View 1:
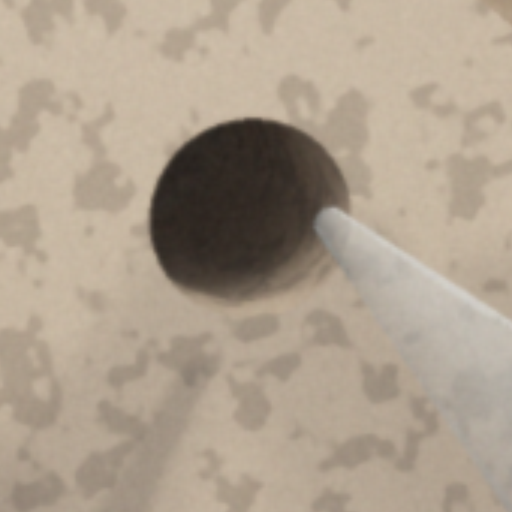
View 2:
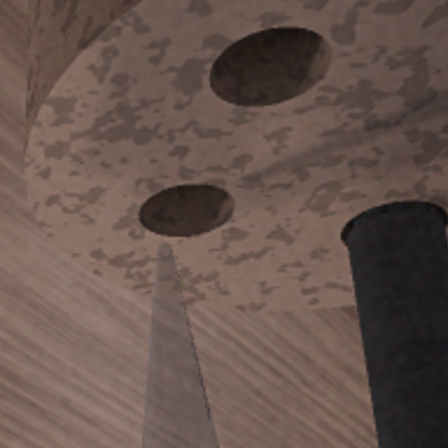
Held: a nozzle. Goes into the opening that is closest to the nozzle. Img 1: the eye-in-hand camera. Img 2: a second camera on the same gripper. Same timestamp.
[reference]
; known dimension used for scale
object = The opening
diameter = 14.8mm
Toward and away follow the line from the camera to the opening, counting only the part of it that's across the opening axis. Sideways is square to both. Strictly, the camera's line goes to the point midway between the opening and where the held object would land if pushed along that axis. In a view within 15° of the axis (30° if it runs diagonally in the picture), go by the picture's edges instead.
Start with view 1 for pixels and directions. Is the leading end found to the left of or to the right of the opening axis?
right
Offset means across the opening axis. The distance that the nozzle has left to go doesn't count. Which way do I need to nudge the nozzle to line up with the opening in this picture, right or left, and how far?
Left, 3.8 mm
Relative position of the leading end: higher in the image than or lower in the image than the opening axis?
higher
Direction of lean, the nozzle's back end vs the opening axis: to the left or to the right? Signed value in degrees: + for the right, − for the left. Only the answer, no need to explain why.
7.2
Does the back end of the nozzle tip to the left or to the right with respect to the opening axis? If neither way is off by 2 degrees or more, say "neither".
right
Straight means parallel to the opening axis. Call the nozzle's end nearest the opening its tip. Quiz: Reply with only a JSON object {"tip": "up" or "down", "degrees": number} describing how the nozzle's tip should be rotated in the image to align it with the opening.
{"tip": "down", "degrees": 11.2}
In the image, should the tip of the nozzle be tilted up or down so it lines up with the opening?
down
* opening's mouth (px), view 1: (250, 218)
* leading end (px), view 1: (329, 222)
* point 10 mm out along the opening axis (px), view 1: (281, 242)
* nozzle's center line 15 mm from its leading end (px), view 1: (414, 305)
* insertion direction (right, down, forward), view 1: [0.00, -0.12, 0.99]
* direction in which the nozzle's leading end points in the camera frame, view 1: [-0.13, -0.31, 0.94]
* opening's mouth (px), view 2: (186, 211)
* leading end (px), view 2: (164, 247)
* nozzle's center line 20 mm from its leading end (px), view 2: (171, 339)
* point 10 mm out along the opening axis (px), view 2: (189, 262)
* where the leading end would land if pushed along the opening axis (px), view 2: (162, 208)
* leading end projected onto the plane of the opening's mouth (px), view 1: (303, 205)
